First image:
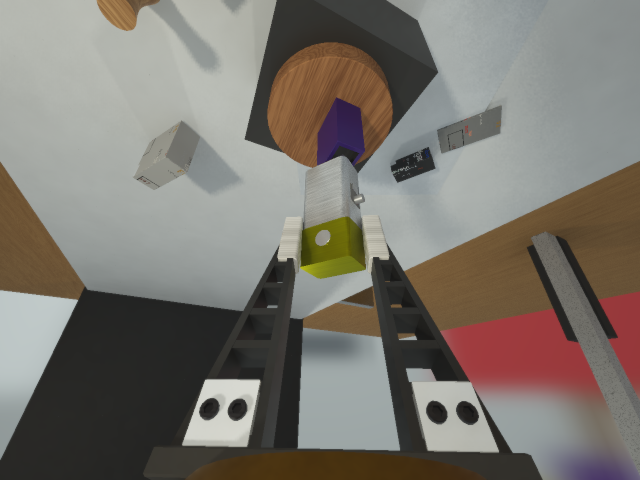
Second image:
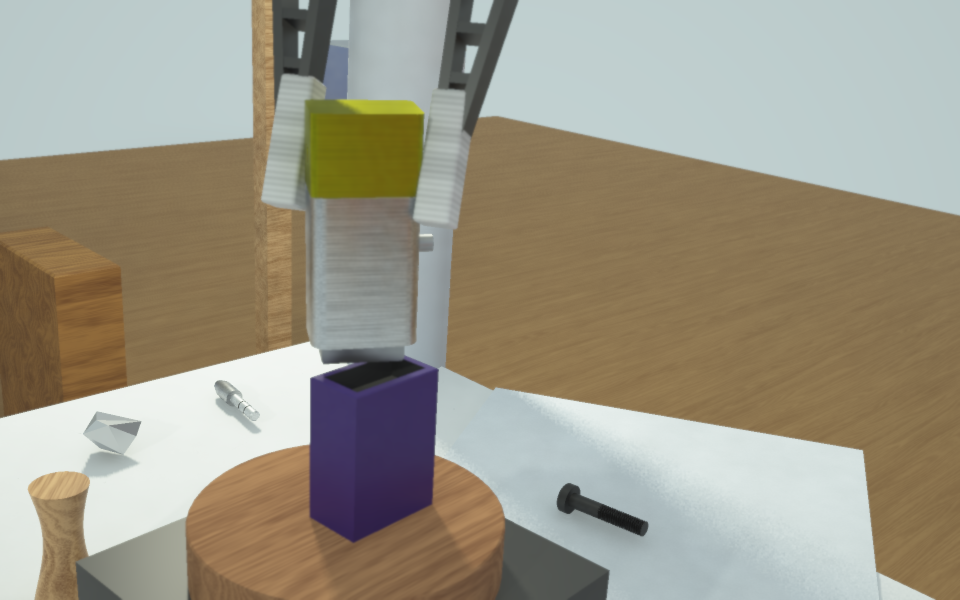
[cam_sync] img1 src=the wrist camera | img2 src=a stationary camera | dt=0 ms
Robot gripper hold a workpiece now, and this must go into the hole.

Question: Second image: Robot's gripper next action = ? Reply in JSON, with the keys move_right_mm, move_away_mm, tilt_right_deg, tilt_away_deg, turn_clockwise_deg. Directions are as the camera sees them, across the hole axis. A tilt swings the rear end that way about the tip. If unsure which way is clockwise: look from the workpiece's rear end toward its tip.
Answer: {"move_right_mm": 4.6, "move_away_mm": -3.9, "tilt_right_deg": 1, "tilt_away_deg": 2, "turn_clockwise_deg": -35}
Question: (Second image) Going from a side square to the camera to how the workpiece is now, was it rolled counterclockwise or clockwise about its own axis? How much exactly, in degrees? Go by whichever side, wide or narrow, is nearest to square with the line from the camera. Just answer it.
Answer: counterclockwise, 8°
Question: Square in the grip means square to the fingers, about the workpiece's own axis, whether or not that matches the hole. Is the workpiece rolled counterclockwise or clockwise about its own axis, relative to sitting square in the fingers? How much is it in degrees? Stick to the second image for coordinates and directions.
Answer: counterclockwise, 29°
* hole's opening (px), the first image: (339, 164)
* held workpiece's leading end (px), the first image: (331, 166)
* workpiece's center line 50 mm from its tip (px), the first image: (332, 229)
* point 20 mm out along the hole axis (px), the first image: (340, 186)
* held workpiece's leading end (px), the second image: (360, 355)
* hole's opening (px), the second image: (375, 372)
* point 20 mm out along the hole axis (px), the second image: (377, 309)
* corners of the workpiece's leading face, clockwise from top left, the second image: (319, 350), (396, 346), (401, 360), (323, 364)
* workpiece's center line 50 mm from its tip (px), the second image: (362, 192)
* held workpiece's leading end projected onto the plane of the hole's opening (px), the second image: (360, 367)
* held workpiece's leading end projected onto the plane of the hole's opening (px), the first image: (331, 162)
